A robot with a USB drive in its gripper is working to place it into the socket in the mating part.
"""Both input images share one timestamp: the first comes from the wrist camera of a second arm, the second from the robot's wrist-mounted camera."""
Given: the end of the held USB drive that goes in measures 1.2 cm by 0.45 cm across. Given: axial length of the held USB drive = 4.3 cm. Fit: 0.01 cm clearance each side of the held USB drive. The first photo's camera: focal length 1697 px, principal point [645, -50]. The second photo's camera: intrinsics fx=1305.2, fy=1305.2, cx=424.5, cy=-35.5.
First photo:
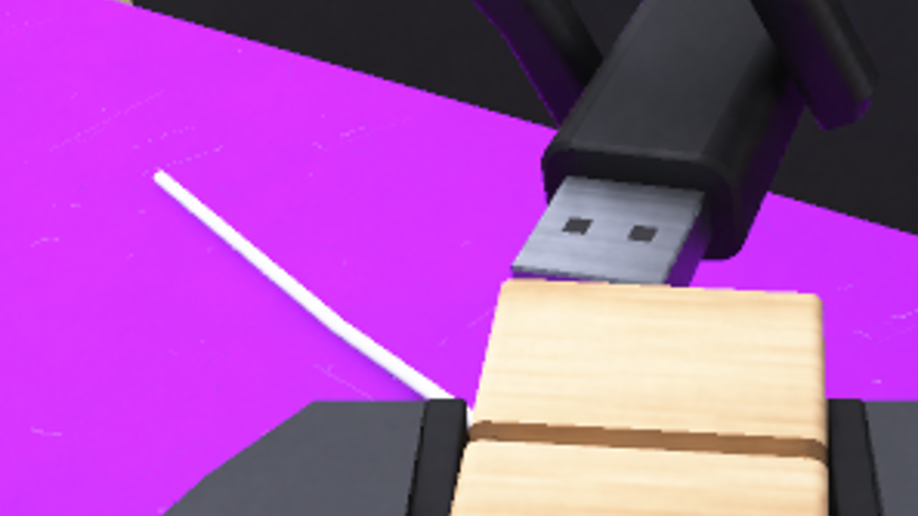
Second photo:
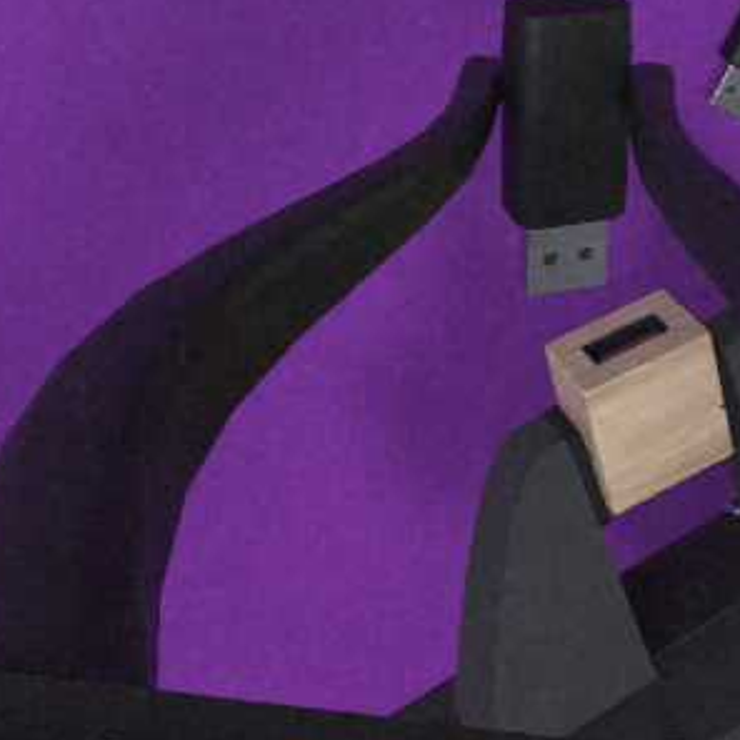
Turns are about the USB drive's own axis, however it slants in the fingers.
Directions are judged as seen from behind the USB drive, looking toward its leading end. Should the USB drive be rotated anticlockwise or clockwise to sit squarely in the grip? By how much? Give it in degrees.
clockwise, 24 degrees
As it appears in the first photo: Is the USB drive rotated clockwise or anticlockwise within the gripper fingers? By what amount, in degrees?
clockwise, 24 degrees
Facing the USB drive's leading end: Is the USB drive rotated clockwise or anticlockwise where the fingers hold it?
clockwise
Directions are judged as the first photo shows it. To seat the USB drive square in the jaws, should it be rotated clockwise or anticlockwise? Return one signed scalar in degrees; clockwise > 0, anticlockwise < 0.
-24
